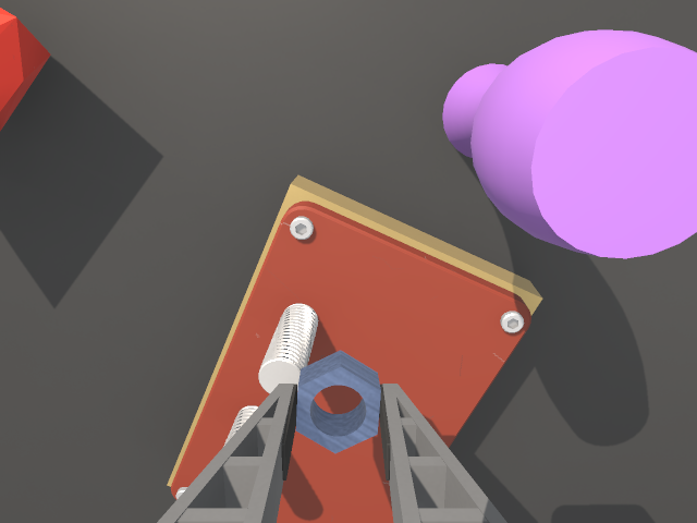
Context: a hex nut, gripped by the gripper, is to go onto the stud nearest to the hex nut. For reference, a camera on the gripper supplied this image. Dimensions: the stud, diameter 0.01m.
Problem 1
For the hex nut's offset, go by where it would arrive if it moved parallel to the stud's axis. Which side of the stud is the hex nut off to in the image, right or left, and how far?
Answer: Right, 12.5 mm
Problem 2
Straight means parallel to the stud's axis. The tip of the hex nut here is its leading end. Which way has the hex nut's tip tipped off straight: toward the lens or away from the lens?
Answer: Away from the lens, by 9.1°.
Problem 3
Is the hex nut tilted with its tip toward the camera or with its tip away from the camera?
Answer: It's tilted 9.1° with its tip away from the camera.
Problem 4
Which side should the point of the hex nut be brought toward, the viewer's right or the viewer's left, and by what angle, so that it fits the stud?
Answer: The viewer's right, 2.8°
